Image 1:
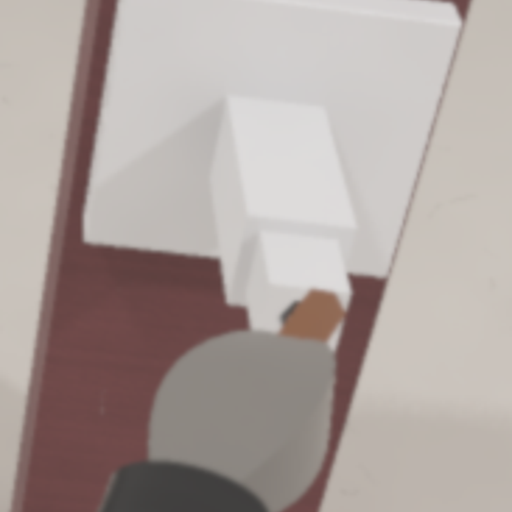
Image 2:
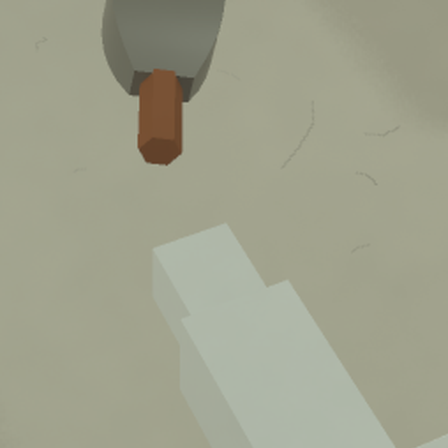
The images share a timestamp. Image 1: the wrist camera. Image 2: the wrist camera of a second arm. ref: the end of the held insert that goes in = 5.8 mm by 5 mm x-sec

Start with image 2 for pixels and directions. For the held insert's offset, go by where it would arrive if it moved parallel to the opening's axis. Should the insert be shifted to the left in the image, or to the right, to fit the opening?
It should be shifted to the left.
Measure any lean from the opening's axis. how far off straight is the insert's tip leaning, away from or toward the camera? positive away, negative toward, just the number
-8°
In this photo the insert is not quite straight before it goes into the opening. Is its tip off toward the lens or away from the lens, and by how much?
Toward the lens, 8°
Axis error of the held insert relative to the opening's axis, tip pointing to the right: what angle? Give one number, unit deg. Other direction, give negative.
-23
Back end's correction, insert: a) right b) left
b
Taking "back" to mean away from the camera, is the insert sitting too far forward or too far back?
too far forward
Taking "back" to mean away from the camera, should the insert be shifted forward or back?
back
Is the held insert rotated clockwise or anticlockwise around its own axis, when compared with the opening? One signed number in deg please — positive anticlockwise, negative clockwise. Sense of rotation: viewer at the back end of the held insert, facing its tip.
9
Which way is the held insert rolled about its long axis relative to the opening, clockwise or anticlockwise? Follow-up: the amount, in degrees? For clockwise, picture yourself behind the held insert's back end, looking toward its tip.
9° anticlockwise
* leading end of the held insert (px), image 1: (322, 308)
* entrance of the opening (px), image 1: (302, 320)
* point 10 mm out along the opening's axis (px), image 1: (311, 366)
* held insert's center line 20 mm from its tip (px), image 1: (266, 389)
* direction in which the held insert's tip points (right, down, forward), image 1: [0.41, -0.52, 0.75]
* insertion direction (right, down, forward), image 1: [0.00, -0.63, 0.77]
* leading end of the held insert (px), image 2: (159, 151)
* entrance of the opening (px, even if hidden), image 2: (189, 259)
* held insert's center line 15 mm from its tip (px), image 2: (161, 69)
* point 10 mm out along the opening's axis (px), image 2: (157, 206)
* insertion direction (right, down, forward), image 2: [0.46, 0.58, -0.67]
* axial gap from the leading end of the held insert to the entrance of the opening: 11.1 mm
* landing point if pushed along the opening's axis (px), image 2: (196, 211)
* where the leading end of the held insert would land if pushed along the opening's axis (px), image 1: (311, 258)
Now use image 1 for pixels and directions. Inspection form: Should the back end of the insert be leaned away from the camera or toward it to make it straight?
The back end should be leaned 11° away from the camera.
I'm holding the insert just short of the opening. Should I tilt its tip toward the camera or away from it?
Toward the camera.
